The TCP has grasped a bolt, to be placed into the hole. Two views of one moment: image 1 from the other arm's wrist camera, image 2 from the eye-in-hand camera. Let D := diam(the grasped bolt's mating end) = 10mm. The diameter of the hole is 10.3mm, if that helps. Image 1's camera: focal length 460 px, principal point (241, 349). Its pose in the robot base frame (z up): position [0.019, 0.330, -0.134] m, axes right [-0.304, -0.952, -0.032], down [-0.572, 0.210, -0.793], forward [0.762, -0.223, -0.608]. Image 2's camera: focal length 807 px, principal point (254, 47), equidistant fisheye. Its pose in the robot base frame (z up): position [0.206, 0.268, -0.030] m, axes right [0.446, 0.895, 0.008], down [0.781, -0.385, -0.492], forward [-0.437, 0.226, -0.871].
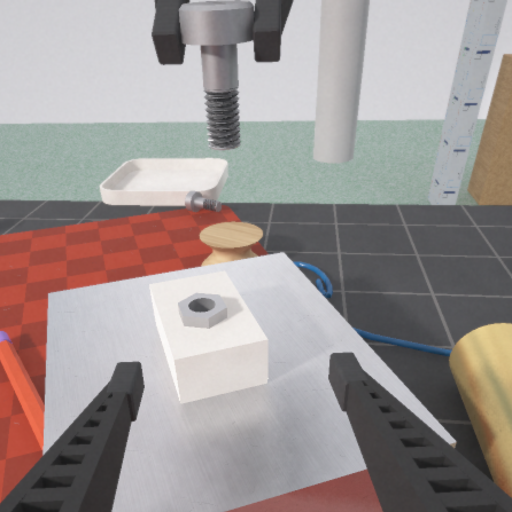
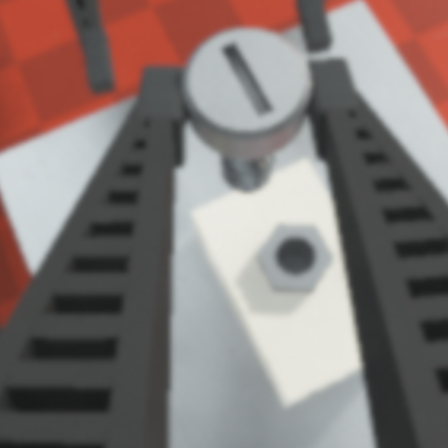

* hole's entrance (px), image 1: (201, 305)
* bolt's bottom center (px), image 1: (224, 145)
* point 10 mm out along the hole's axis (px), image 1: (199, 281)
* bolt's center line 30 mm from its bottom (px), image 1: (217, 22)
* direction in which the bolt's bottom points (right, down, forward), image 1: [0.04, 0.77, 0.64]
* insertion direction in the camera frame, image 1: [0.03, 0.79, 0.61]
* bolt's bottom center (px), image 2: (246, 169)
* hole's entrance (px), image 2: (295, 255)
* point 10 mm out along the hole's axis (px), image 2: (298, 245)
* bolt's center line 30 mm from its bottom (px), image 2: (246, 91)
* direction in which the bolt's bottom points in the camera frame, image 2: [-0.01, 0.53, 0.85]
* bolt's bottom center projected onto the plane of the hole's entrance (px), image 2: (246, 250)
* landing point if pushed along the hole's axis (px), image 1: (232, 308)
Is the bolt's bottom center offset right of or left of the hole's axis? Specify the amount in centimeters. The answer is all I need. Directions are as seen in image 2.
left, 1.21 cm
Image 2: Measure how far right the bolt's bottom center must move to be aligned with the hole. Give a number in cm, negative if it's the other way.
1.21
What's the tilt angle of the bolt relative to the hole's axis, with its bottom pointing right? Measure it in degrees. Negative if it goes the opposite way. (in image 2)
0
